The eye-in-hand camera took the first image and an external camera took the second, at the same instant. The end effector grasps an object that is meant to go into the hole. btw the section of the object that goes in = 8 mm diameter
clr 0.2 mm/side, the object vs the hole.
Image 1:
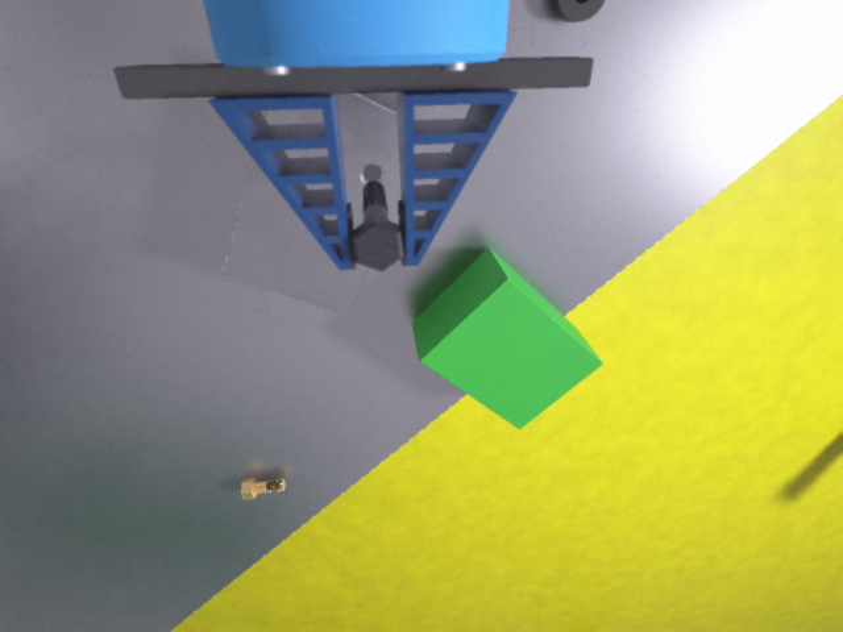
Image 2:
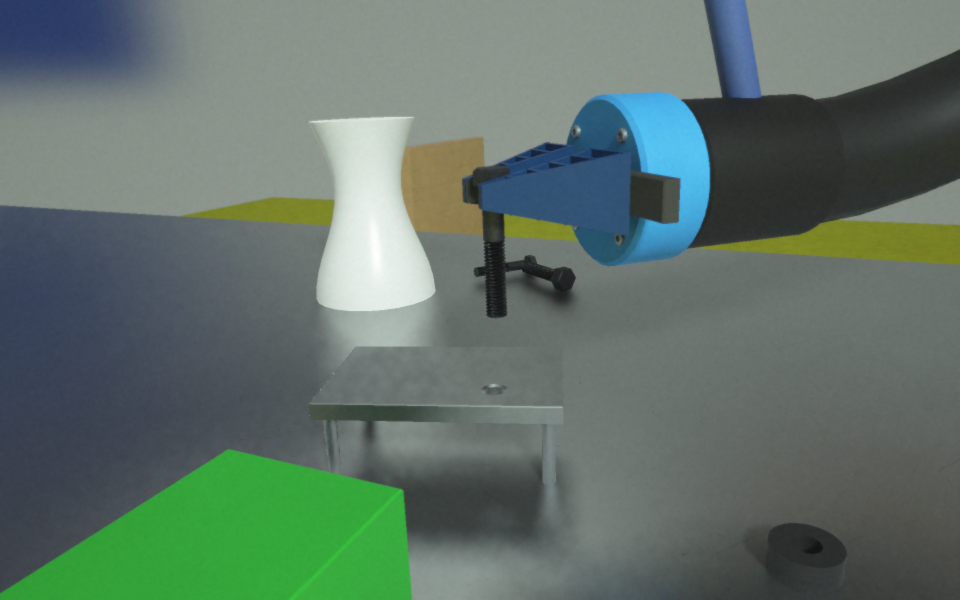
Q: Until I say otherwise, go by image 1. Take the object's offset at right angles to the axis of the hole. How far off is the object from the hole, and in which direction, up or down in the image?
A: 2 mm up
